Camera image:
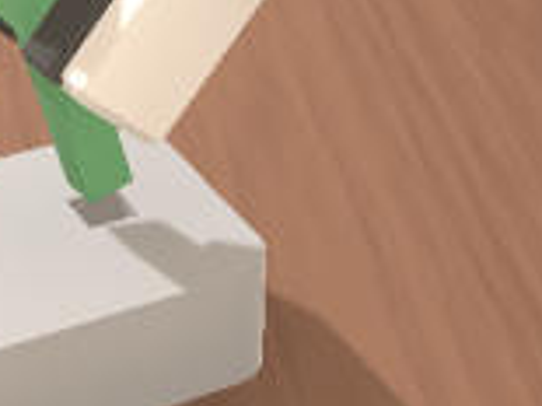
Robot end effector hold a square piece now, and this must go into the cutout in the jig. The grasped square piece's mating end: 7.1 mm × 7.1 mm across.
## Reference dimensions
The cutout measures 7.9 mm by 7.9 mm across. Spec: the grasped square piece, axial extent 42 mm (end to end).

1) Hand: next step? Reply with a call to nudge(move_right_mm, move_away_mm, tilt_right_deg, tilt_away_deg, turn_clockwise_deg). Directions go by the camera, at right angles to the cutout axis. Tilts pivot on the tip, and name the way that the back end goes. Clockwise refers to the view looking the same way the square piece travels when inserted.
nudge(0.2, 1.6, 13, 5, 5)
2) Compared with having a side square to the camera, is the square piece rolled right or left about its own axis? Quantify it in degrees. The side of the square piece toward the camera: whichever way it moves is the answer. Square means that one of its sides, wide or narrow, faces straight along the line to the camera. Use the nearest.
Can't tell exactly from this view: probably between 13° right and 44° right. I'd look again from closer, or from another side.
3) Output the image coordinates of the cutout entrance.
x=103, y=206
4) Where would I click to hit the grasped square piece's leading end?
x=100, y=183
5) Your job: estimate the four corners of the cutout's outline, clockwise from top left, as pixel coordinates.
x=67, y=200, x=116, y=187, x=140, y=213, x=90, y=227
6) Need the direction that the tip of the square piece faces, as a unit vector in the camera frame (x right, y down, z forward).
[0.18, 0.68, 0.71]
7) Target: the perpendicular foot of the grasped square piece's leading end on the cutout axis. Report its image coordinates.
x=102, y=177
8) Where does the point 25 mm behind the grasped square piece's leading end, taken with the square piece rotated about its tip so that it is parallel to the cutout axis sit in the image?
x=94, y=24
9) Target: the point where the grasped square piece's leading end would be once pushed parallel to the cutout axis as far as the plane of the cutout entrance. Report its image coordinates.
x=102, y=212
